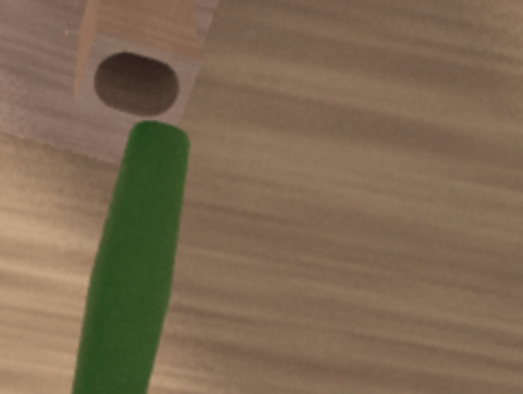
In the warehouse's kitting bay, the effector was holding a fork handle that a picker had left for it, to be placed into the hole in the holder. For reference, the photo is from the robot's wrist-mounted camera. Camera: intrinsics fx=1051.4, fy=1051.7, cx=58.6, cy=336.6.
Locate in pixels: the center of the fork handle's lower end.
[161, 132]
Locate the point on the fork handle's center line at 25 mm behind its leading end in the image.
[148, 194]
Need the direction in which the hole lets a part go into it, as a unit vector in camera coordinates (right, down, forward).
[0.04, -0.60, 0.80]
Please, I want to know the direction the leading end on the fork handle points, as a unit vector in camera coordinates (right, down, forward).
[0.15, -0.52, 0.84]
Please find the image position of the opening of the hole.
[136, 85]
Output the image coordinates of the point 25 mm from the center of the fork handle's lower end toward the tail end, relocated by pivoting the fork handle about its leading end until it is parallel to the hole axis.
[166, 209]
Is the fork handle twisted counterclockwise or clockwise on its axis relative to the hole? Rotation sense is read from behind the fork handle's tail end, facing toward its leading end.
counterclockwise
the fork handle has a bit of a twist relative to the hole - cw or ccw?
ccw
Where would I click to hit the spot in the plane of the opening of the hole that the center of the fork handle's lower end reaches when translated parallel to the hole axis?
[159, 113]
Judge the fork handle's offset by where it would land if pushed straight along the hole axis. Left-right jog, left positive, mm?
3.6 mm
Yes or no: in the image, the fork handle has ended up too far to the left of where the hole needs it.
No
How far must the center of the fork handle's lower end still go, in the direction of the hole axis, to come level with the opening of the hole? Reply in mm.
7.3 mm
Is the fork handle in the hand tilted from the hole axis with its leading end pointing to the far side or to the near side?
far side
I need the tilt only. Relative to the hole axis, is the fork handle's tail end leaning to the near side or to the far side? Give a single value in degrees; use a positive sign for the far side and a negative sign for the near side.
-5.9
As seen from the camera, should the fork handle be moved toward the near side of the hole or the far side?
near
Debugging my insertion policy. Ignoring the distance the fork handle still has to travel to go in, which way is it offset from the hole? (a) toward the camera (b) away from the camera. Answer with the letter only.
b
